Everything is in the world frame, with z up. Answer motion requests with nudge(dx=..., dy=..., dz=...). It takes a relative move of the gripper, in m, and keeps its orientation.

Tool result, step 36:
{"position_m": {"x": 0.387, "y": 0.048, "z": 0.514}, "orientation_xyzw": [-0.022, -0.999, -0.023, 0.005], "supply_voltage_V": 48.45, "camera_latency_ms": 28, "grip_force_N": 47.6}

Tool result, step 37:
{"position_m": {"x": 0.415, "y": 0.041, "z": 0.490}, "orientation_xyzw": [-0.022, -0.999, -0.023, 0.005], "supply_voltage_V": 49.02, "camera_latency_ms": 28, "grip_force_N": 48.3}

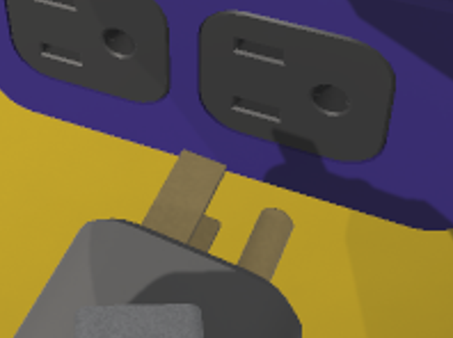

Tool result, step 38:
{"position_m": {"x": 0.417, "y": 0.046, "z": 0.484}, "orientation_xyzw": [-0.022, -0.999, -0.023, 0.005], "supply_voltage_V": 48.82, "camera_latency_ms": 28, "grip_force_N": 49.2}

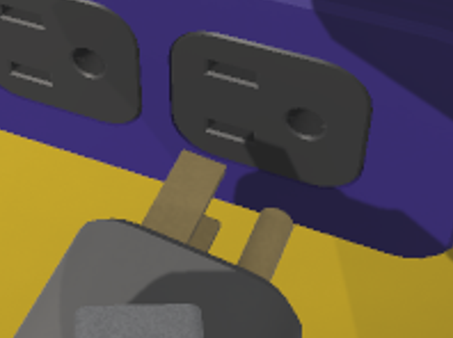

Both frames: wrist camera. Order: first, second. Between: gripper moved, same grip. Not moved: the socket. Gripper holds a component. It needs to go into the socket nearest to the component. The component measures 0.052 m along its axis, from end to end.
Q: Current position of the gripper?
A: {"x": 0.417, "y": 0.046, "z": 0.484}
